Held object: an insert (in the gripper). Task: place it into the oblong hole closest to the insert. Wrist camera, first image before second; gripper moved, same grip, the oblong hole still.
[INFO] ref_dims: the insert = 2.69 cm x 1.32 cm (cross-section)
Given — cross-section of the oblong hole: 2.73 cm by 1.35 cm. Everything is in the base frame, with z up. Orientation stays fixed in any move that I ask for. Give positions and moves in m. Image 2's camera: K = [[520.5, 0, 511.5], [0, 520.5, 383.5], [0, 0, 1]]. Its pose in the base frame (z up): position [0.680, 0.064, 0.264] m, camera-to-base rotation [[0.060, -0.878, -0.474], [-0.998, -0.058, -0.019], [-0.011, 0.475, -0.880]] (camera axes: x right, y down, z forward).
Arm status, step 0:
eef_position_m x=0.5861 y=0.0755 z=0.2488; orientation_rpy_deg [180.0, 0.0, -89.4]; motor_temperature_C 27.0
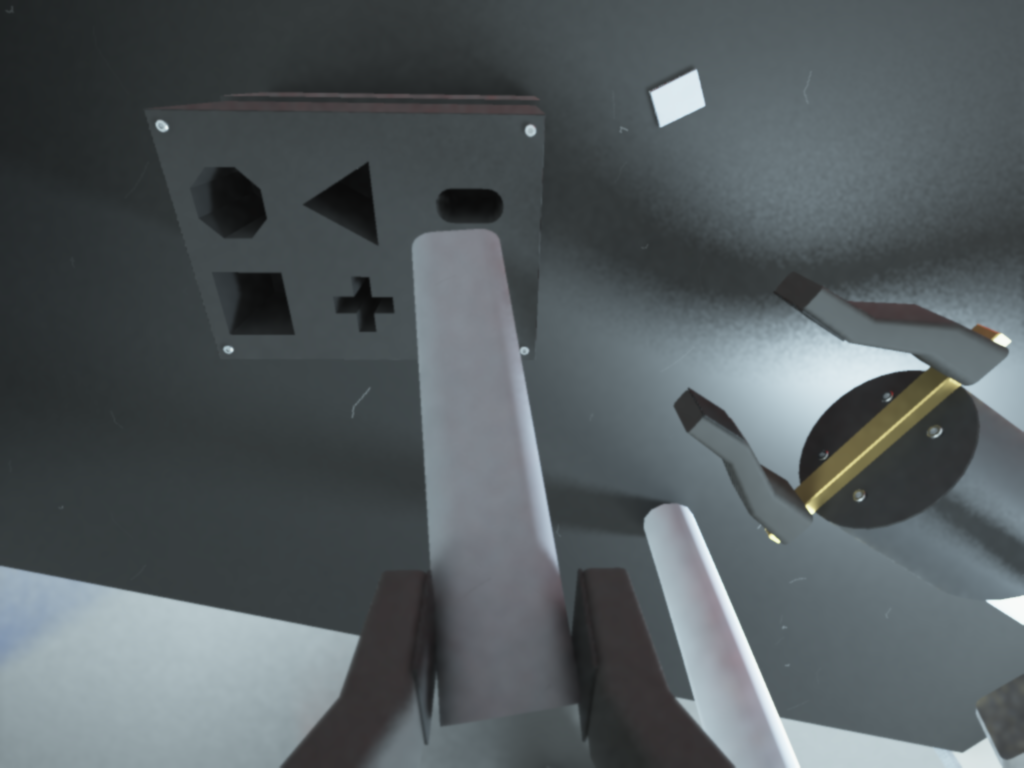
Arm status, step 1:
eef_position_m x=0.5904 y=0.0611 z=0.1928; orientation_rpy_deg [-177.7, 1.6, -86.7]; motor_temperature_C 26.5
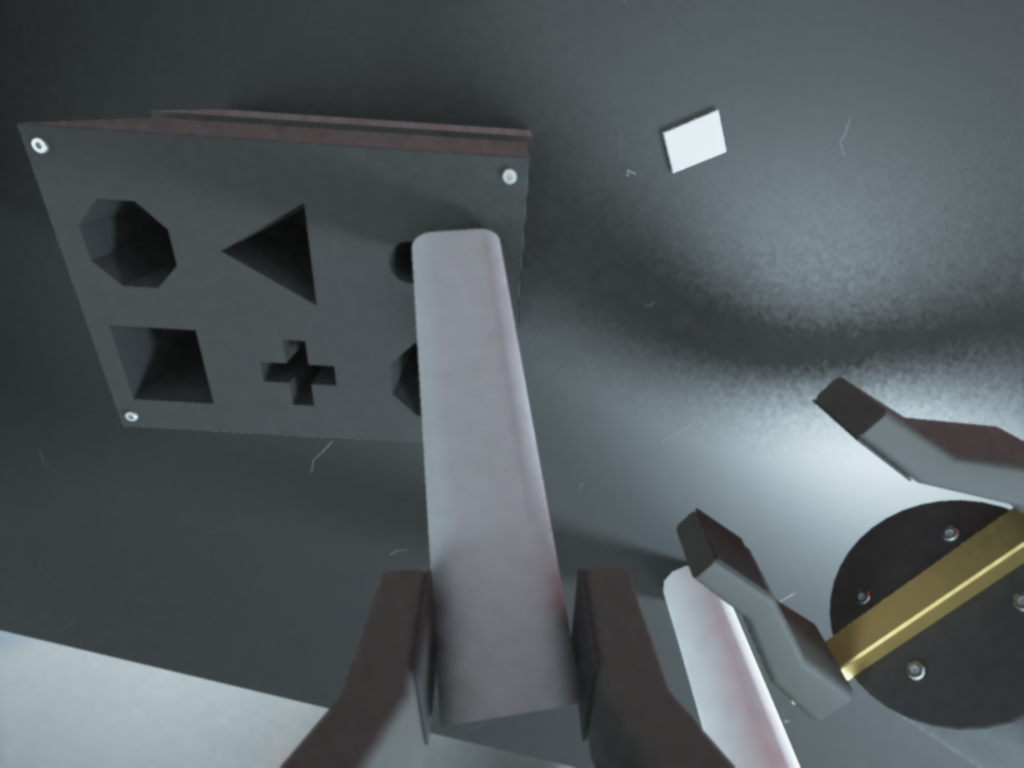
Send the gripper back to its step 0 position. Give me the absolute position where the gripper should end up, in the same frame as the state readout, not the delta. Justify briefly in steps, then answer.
Now at x=0.5904 y=0.0611 z=0.1928
Move by x=-0.0043 y=0.0144 z=0.0560
x: 0.5904 - 0.0043 = 0.5861
y: 0.0611 + 0.0144 = 0.0755
z: 0.1928 + 0.0560 = 0.2488
Answer: x=0.5861 y=0.0755 z=0.2488
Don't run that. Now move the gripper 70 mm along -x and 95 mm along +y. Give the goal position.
x=0.5204 y=0.1561 z=0.1928
